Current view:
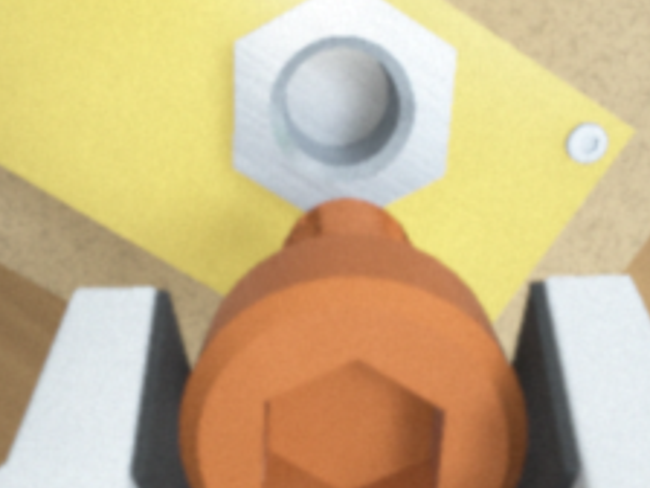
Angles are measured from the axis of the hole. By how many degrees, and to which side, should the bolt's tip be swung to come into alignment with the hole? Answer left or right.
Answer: 2.2 degrees, left
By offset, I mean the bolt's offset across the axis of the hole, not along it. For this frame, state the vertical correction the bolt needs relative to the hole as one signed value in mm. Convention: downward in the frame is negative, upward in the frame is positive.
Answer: +13.7 mm
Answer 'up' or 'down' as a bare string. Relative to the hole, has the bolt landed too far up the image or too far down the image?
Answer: down
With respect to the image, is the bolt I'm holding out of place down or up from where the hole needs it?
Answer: down
